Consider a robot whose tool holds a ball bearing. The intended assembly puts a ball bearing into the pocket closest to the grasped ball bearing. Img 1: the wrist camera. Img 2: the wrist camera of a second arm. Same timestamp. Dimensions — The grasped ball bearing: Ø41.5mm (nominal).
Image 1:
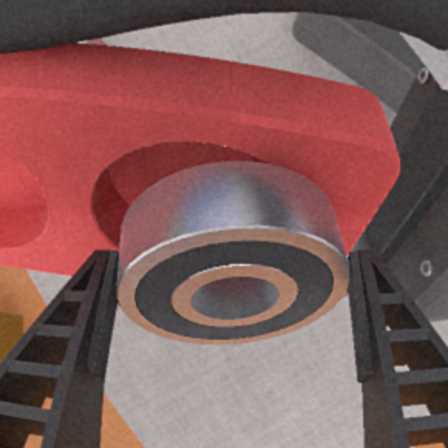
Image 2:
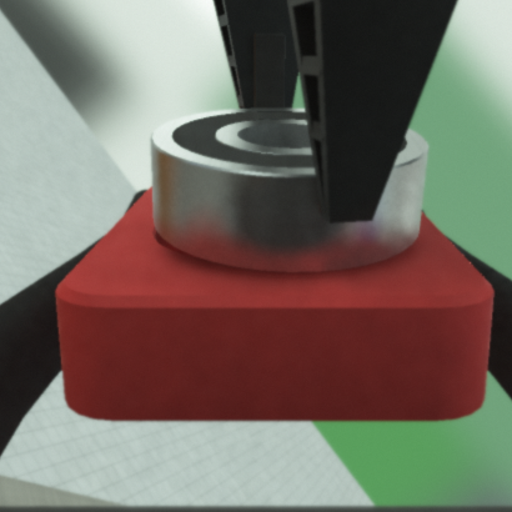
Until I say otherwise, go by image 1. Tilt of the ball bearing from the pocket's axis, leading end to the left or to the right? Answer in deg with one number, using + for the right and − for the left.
-7

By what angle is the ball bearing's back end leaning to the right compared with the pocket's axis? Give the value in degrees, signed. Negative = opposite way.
7
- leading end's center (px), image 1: [229, 240]
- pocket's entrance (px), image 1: [195, 223]
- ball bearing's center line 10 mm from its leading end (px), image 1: [233, 284]
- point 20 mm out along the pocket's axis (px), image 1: [185, 315]
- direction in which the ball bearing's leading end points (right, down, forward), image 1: [-0.13, -0.79, 0.60]
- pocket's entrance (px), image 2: [280, 227]
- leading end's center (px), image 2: [286, 216]
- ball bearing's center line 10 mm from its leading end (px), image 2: [288, 154]
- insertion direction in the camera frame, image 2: [0.00, 0.97, 0.24]
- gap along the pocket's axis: 3.6 mm
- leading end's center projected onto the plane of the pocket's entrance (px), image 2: [286, 238]
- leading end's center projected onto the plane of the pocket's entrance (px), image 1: [230, 225]
